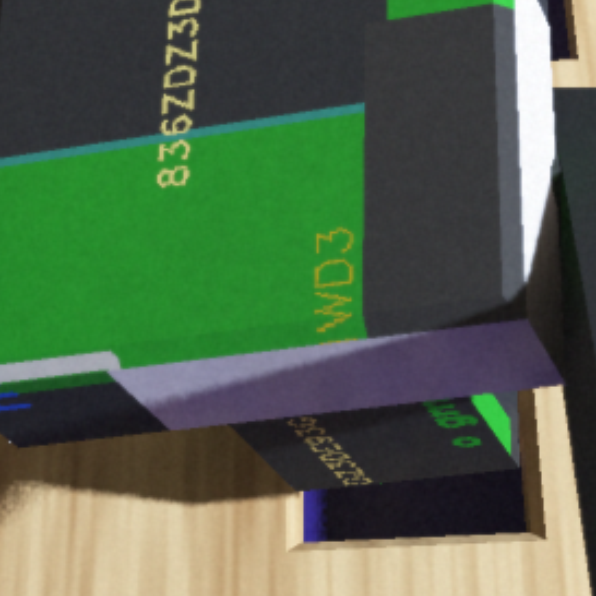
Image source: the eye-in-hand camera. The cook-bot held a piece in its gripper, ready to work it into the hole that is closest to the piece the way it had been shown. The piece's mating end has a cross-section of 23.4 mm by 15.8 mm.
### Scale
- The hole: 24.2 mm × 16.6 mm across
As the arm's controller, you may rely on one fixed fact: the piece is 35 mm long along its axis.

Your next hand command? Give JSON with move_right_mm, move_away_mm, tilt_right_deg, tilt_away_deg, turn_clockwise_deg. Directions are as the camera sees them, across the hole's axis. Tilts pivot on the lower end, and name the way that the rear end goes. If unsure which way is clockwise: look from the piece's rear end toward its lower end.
{"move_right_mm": 0.1, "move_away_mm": 0.0, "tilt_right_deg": 16, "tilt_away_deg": 3, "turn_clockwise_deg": -3}
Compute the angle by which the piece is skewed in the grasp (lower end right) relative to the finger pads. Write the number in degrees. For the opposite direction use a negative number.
16
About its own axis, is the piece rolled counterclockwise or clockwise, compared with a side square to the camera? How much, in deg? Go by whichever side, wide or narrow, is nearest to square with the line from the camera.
32° clockwise
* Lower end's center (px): (406, 321)
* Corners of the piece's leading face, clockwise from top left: (305, 190), (509, 161), (519, 468), (296, 492)
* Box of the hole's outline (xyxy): [297, 232, 531, 537]
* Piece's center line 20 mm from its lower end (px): (316, 196)
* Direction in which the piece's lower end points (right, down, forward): [0.28, 0.52, 0.81]
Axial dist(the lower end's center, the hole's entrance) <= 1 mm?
No
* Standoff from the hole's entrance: 9.2 mm
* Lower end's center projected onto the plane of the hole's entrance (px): (407, 377)
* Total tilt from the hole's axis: 16°
